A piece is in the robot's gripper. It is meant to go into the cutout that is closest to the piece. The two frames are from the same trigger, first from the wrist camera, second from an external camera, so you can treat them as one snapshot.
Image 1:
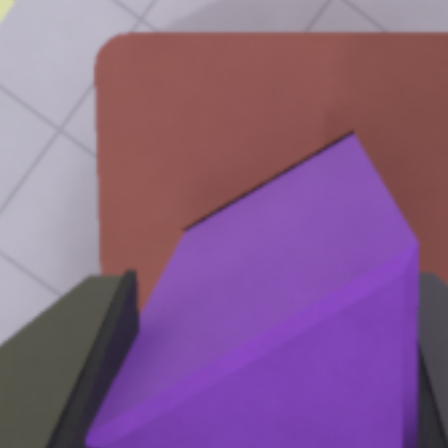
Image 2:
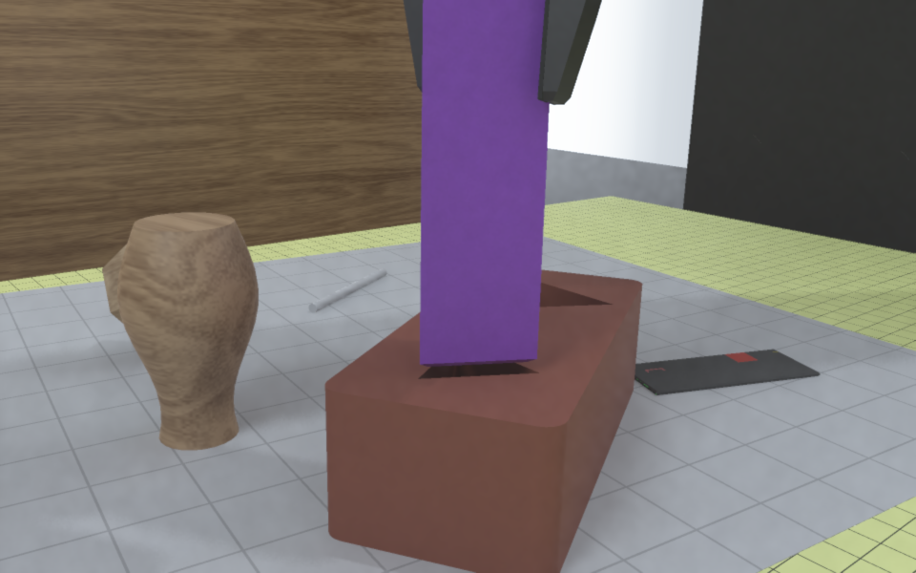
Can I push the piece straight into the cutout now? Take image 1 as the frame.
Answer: Yes. It's lined up and straight, so slide it straight in.
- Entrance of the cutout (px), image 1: (297, 228)
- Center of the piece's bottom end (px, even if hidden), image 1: (297, 229)
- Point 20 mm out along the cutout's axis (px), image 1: (297, 253)
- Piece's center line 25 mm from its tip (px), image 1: (298, 262)
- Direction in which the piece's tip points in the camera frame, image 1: [-0.05, -0.13, 0.99]
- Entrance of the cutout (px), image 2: (472, 363)
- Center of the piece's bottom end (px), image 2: (472, 353)
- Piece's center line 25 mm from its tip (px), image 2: (474, 255)
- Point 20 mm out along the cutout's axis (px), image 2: (474, 285)
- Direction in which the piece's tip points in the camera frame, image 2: [-0.02, 0.96, 0.28]
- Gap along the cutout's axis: 2.5 mm
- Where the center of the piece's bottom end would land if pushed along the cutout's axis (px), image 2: (471, 363)
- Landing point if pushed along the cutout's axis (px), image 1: (297, 226)
